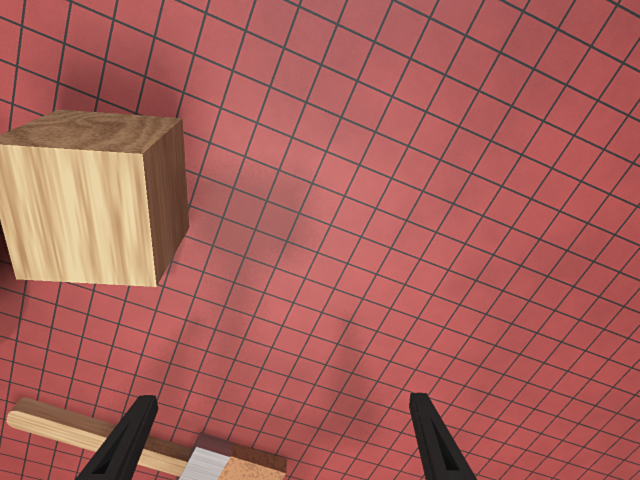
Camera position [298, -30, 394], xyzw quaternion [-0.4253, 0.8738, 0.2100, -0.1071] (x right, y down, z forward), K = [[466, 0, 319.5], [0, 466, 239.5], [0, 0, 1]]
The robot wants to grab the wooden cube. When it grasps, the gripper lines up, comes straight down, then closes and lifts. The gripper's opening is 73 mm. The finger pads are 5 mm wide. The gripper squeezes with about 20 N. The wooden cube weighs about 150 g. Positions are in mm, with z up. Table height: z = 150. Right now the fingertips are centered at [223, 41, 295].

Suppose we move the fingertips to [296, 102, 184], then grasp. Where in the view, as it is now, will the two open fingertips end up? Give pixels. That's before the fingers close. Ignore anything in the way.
[26, 195] and [178, 195]

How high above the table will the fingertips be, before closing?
34 mm

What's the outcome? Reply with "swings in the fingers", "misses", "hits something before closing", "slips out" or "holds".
holds

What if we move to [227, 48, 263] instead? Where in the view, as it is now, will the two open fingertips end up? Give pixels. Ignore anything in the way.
[163, 334] and [370, 332]

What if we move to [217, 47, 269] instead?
[182, 361] and [392, 360]
